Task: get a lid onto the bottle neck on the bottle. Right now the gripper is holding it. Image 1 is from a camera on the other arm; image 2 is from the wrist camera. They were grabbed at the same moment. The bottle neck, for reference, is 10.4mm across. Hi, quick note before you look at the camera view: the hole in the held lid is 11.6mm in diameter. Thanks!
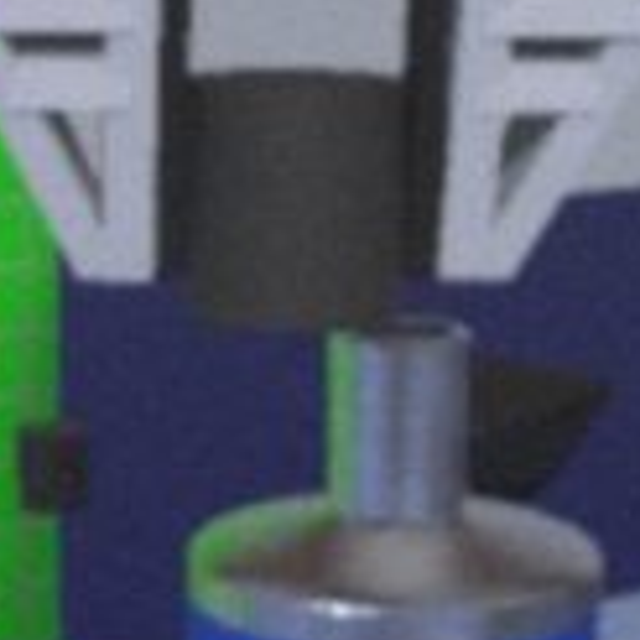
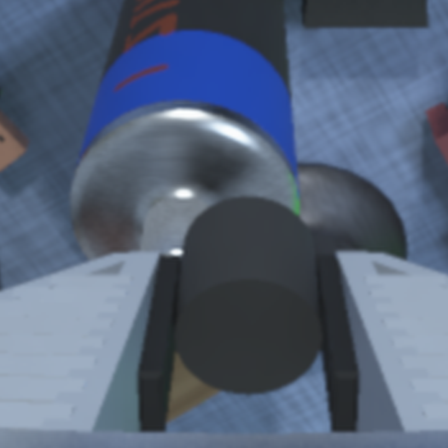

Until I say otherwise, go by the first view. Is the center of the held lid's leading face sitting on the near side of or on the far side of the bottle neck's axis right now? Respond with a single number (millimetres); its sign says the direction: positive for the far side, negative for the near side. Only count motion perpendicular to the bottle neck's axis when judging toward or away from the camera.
-8
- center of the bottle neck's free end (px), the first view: (400, 329)
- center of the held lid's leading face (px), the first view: (293, 313)
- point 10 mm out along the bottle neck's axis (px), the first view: (403, 197)
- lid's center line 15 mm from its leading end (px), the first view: (296, 104)
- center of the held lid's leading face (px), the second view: (248, 251)
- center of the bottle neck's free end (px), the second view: (177, 287)
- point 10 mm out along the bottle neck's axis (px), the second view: (172, 336)
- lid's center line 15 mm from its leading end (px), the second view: (248, 328)
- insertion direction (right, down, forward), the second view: [0.00, -0.41, 0.91]
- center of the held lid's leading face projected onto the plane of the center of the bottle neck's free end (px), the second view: (248, 239)
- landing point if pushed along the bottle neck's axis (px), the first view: (293, 349)
